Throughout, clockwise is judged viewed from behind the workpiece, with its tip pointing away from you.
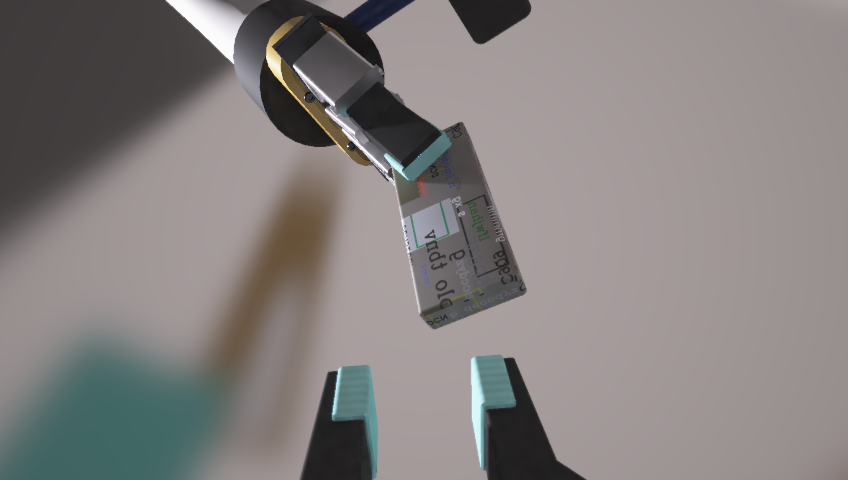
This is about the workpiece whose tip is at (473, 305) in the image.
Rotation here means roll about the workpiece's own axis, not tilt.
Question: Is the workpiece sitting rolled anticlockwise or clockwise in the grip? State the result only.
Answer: anticlockwise
